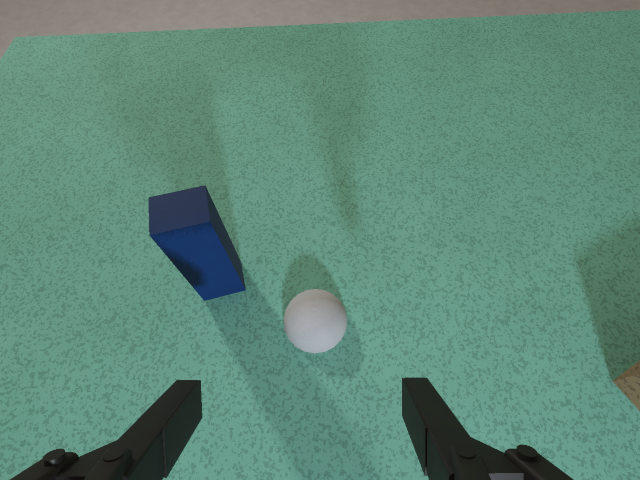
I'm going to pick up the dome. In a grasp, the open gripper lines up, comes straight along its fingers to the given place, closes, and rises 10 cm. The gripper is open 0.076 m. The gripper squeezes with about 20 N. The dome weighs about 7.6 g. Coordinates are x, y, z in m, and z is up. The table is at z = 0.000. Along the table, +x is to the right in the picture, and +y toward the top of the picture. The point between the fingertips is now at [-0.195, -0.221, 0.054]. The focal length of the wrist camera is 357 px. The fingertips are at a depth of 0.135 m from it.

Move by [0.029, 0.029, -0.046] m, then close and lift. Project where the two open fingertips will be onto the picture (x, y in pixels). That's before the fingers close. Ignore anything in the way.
[291, 349] and [434, 347]

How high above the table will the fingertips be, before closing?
0.009 m

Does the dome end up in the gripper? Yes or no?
No
